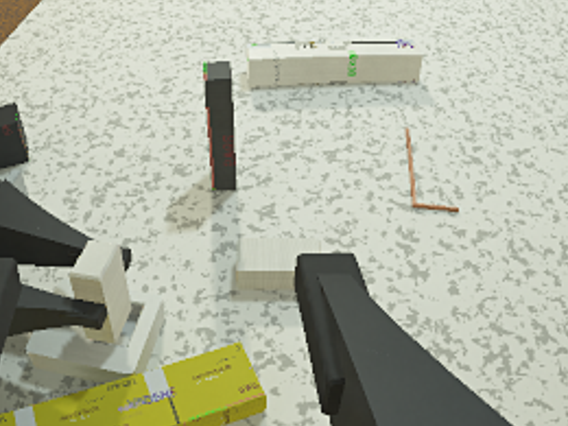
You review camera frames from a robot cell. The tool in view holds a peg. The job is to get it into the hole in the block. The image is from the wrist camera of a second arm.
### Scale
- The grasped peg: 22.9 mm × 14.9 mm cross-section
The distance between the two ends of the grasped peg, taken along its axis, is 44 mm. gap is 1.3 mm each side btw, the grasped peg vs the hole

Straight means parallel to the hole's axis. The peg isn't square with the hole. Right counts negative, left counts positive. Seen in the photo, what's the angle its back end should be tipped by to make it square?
2°

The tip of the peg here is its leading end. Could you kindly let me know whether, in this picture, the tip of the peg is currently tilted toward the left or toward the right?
The tip is tilted toward the left.

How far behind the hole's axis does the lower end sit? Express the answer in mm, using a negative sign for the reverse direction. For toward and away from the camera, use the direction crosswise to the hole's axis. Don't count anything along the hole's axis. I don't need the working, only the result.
-1.6

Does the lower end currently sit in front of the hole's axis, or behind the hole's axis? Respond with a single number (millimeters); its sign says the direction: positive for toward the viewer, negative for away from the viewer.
+1.6

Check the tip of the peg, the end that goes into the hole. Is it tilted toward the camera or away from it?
Toward the camera

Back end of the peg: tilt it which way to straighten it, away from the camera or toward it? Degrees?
Toward the camera, 3°

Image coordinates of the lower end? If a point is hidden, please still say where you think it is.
(109, 324)

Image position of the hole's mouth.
(118, 321)

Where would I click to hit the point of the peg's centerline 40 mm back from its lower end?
(95, 264)

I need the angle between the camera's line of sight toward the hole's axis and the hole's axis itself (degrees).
38 degrees

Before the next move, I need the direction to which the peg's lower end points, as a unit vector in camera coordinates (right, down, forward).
[0.04, 0.72, 0.69]

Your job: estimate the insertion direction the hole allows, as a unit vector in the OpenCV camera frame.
[0.06, 0.68, 0.73]

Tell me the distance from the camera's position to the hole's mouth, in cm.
30.1 cm

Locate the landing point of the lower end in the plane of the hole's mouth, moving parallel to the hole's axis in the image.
(110, 326)
